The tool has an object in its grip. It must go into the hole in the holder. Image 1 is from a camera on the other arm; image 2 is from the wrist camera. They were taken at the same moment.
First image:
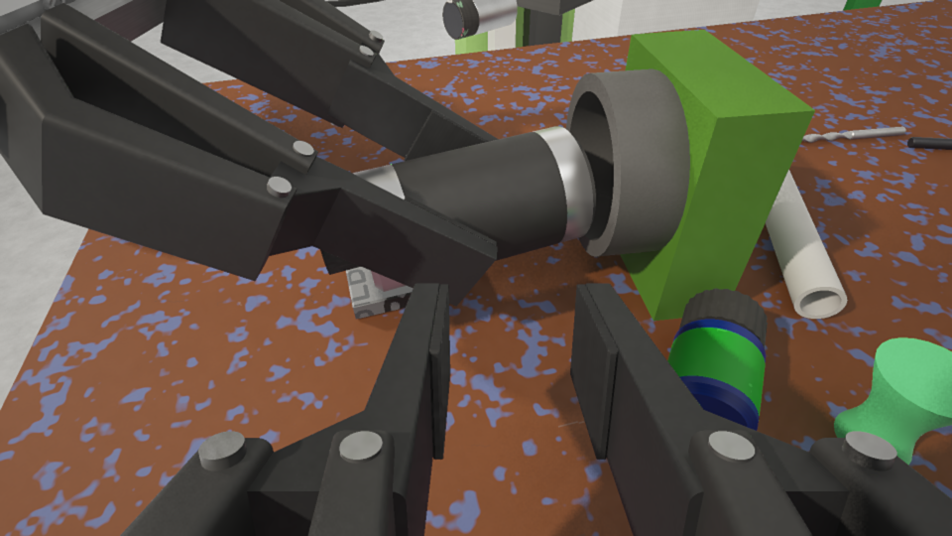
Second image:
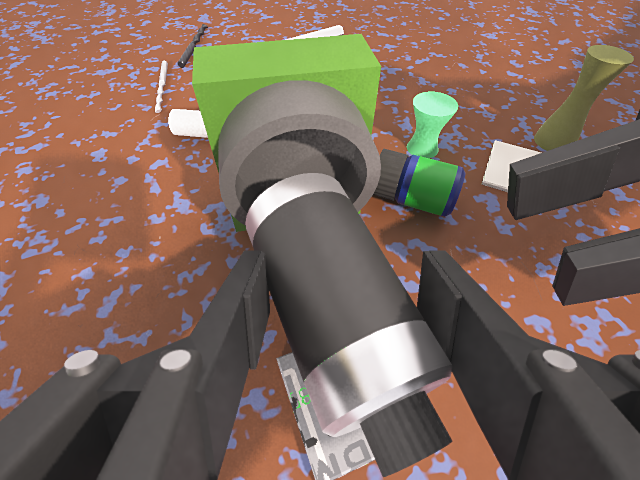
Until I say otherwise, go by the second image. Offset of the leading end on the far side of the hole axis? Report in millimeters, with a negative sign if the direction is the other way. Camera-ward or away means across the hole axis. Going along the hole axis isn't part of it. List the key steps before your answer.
The second image: leading end at (294, 209), hole at (302, 186)
The first image: leading end at (571, 181), hole at (588, 168)
Let g be the gap along the axis, d the offset away from the second image's camera, and s the offset to the right in the second image
s ≈ -4.6 mm
In the second image it looks 7.3 mm out along the axis: 0.7 g + 0.72 d + 0.02 s = 7.3
In the first image it looks 4.0 mm across the axis (down is positive): 0.9 d + 0.44 s = 4.0
Solving: g = 3.7 mm, d = 6.7 mm
Answer: 6.7

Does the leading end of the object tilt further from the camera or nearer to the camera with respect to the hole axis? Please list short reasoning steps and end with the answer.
If it were straight, the object would be seen about 48° from end-on
It's seen about 52° from end-on
Its rear end leans 52 - 48 = 4° further from the camera, so its leading end points nearer to the camera
Answer: nearer

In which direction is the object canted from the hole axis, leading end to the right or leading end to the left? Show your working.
Leading end at (294, 209)
50 mm back along its center line: (356, 334)
If it were straight, that would be at (321, 341)
The difference has a component of 35.6 px to the right
At about 3.58 px/mm, that's 35.6 / 3.58 = 9.9 mm
Its rear end leans asin(9.9 / 50) = 11° that way, so its leading end points to the left
Answer: left
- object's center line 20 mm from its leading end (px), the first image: (515, 196)
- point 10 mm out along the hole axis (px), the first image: (557, 170)
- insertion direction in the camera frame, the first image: [0.99, -0.09, 0.08]
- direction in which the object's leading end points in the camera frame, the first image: [0.94, -0.26, 0.19]
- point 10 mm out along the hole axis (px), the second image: (307, 206)
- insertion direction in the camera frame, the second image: [-0.19, -0.78, 0.60]
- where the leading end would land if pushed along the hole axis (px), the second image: (293, 201)
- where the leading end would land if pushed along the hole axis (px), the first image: (582, 180)

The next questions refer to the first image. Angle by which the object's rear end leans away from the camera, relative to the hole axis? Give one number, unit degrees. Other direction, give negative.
-9
